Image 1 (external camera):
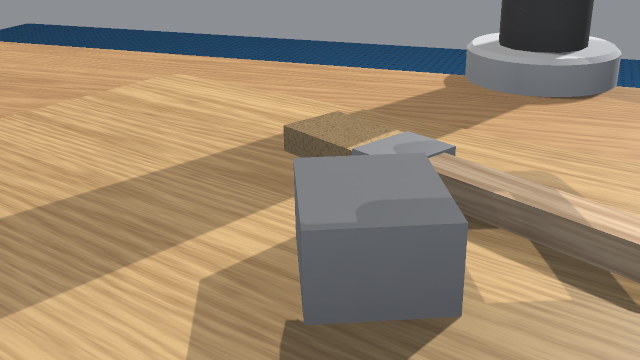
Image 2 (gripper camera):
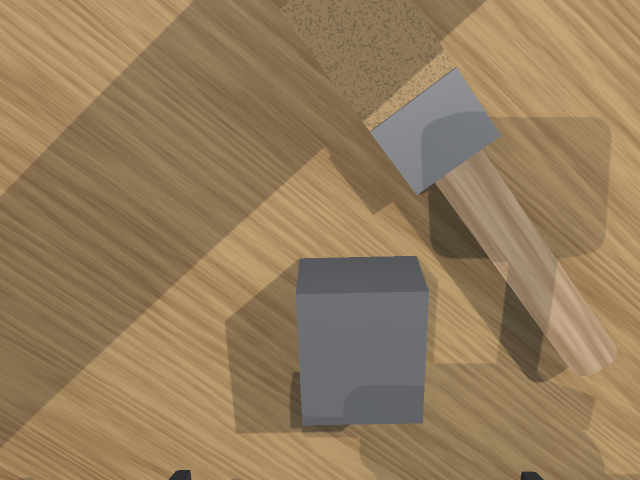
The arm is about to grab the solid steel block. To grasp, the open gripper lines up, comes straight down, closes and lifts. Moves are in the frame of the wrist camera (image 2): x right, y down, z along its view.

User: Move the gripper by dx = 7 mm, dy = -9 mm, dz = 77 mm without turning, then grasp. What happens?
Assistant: It's held firmly, and lifts cleanly.

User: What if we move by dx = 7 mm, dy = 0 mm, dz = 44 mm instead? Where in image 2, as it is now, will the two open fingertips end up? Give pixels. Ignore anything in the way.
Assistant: (243, 419) and (495, 420)

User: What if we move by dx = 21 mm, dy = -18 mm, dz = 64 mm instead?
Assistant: (288, 350) and (516, 351)
